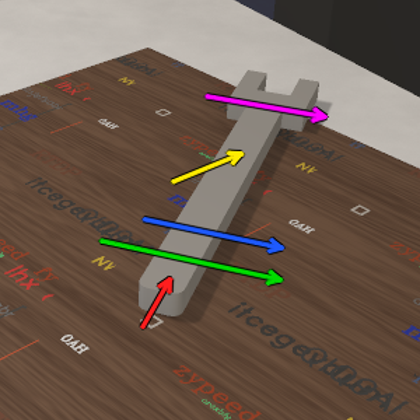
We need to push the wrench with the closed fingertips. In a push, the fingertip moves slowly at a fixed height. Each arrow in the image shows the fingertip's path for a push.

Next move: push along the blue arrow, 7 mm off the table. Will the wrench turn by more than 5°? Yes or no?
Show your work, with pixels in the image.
The push goes from (144, 219) to (281, 247).
In the image, it goes mostly right.
The center of mass is at (236, 164).
The push's line passes below the center of mass.
Pushing right, below the center of mass, turns it counterclockwise.
Answer: Yes
